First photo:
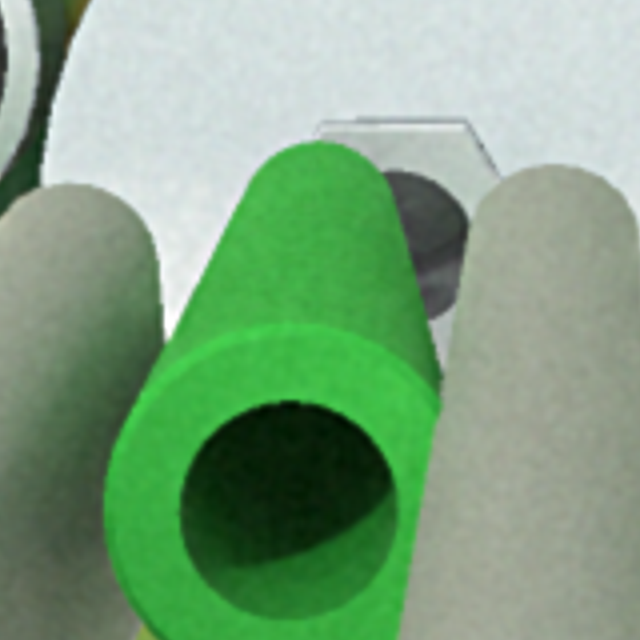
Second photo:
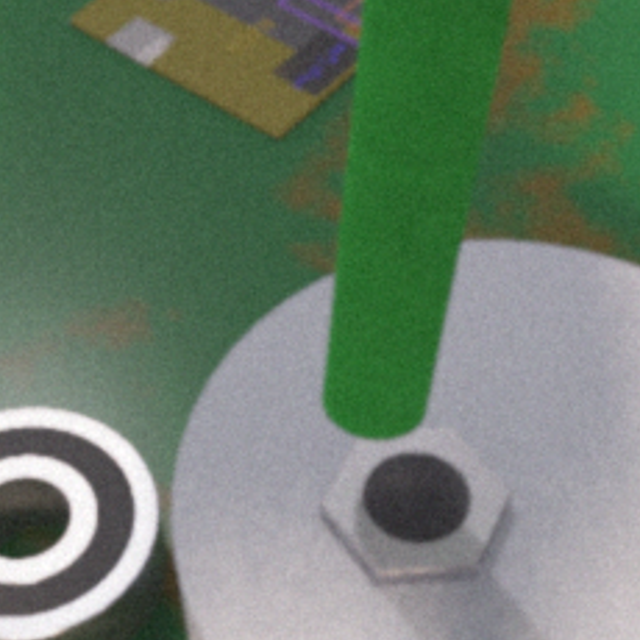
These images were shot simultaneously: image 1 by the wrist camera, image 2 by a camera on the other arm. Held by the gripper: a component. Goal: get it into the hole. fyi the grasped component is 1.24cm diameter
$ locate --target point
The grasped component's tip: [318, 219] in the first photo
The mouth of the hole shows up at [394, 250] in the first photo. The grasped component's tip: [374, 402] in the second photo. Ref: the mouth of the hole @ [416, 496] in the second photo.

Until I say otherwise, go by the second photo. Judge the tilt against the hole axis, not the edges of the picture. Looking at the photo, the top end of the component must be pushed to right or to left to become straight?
left
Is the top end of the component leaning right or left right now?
Right
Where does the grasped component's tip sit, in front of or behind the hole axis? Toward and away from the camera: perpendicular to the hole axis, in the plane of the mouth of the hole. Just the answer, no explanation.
behind
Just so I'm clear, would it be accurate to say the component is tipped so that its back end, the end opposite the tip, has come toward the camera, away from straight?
No
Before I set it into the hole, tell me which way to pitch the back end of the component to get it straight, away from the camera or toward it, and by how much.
Toward the camera by 8°
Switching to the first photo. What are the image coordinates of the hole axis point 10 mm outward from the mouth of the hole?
[389, 279]
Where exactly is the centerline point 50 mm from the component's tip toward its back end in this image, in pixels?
[309, 301]
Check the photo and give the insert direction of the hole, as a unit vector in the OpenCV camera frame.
[0.02, -0.11, 0.99]
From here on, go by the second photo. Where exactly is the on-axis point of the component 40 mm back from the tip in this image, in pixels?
[425, 76]
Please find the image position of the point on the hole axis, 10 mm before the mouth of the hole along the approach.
[425, 449]
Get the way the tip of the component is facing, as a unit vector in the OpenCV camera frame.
[-0.09, 0.58, 0.81]
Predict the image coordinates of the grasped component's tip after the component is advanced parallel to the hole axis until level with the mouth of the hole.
[368, 463]
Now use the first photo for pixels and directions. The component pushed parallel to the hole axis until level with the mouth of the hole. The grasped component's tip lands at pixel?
[328, 187]
